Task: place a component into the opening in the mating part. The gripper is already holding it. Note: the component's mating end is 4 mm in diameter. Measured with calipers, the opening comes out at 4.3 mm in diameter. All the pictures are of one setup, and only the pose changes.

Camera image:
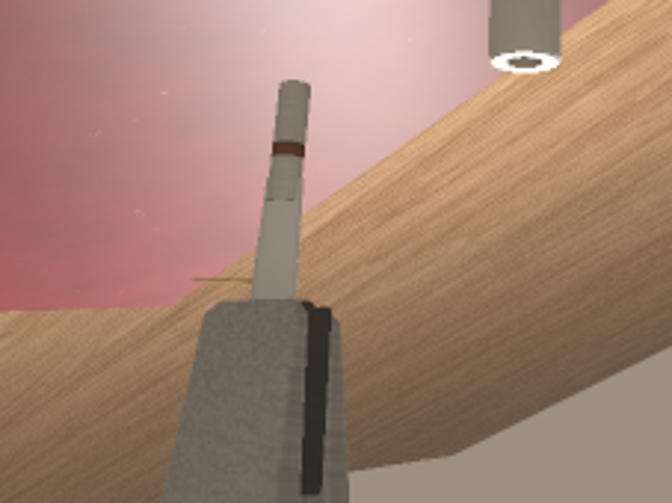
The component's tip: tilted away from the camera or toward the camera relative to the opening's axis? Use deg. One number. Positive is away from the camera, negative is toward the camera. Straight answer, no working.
2
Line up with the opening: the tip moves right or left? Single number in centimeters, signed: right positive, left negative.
2.86
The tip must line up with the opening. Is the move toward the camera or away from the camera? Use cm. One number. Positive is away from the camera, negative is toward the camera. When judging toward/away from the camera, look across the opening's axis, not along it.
-0.74
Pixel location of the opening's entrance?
(524, 62)
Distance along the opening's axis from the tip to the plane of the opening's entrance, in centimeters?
0.17 cm

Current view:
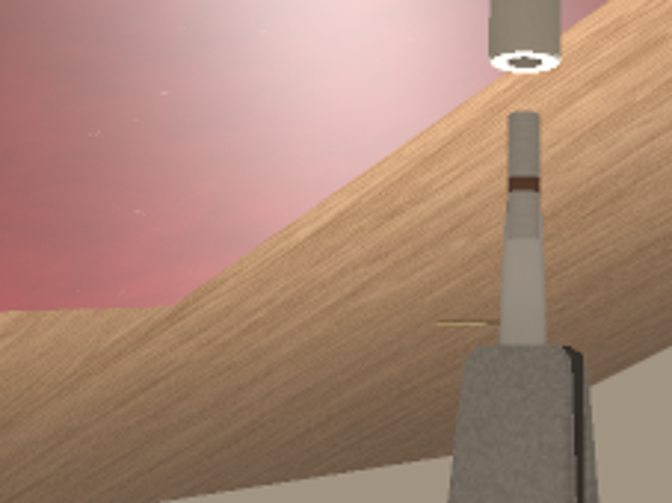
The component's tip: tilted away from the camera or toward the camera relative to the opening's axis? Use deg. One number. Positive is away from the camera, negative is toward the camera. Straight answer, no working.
0
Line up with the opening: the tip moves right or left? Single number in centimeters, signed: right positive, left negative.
0.00
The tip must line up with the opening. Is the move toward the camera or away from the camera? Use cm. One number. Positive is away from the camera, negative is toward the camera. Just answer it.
0.00
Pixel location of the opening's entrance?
(524, 62)
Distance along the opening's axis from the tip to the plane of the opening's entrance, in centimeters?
0.67 cm

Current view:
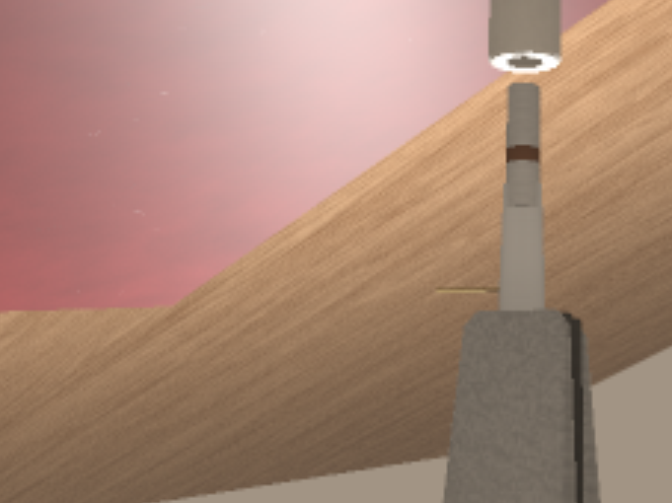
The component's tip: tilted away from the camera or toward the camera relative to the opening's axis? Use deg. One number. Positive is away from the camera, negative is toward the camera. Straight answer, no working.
0
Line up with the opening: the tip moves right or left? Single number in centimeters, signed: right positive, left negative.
0.01
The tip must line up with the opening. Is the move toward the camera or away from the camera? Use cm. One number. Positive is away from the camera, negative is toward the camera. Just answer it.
0.00
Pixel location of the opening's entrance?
(524, 62)
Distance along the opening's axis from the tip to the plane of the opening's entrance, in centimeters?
0.31 cm

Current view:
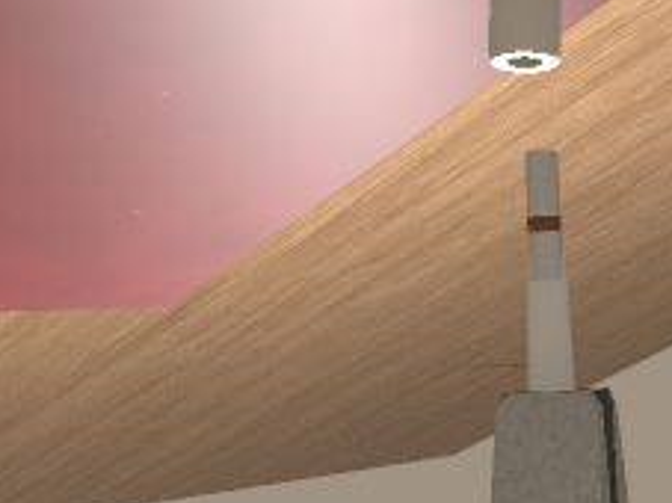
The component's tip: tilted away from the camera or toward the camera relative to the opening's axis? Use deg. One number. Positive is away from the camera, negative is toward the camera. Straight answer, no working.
-5
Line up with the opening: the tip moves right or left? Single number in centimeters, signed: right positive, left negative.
-0.21
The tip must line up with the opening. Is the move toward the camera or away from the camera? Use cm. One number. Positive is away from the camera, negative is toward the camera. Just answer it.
-0.10
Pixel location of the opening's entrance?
(524, 62)
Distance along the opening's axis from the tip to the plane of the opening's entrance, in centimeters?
1.10 cm

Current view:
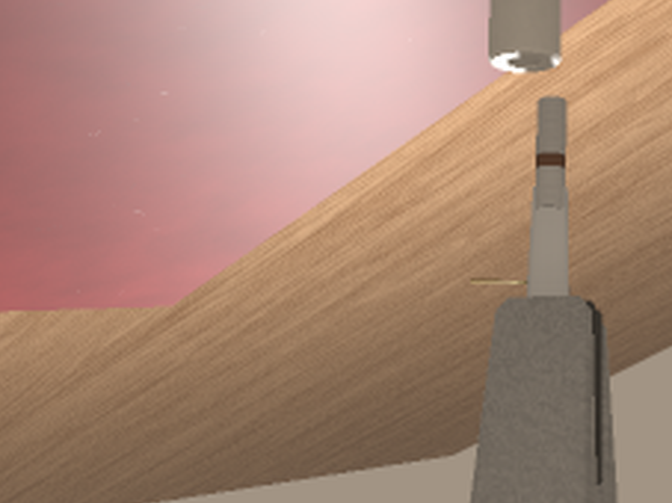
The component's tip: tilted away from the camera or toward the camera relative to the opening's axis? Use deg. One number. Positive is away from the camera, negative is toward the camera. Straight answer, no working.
4
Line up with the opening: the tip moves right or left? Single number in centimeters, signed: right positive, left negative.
-0.36
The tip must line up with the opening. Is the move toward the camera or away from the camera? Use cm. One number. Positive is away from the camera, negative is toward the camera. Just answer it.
-1.60
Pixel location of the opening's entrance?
(524, 62)
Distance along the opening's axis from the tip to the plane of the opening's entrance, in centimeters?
0.03 cm

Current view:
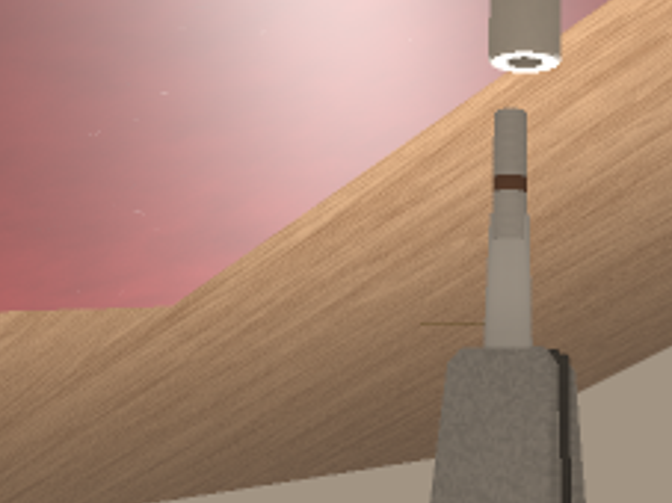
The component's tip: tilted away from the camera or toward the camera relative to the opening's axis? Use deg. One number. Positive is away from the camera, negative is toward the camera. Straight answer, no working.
0
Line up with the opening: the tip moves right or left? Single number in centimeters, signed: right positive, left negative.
0.17
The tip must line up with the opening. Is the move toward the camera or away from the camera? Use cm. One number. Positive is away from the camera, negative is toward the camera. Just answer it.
0.32
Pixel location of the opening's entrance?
(524, 62)
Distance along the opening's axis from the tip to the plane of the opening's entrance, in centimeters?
0.73 cm

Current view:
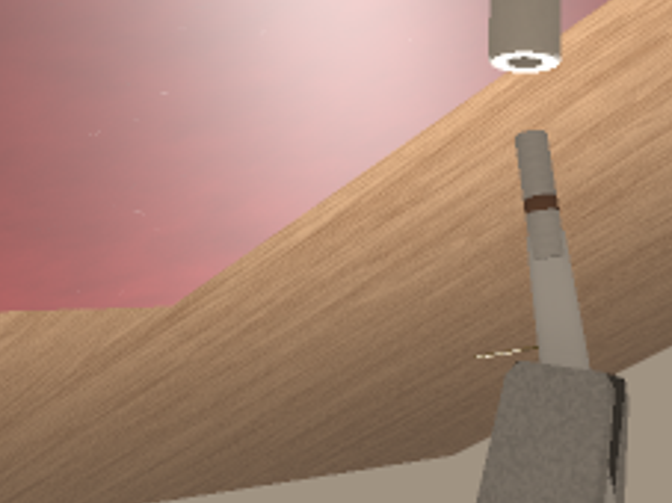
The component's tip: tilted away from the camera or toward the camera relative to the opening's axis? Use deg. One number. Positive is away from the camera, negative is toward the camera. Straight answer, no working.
2
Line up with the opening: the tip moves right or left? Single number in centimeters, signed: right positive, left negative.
-0.08
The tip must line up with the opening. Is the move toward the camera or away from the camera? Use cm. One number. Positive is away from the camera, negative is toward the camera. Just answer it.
0.12
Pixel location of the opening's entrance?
(524, 62)
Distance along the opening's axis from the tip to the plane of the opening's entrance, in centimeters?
0.94 cm

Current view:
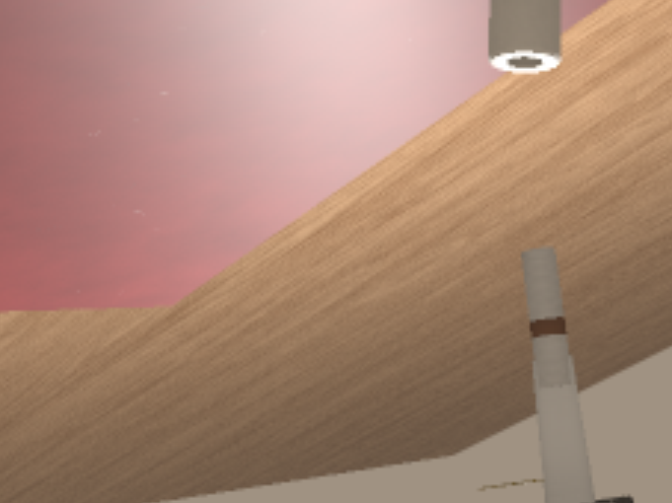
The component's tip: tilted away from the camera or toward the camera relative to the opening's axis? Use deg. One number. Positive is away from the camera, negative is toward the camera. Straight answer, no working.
-2
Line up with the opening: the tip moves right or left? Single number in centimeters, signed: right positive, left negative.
-0.17
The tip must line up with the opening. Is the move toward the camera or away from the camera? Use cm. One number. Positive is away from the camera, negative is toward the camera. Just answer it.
-0.01
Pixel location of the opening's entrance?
(524, 62)
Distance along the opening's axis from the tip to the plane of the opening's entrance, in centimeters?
2.29 cm
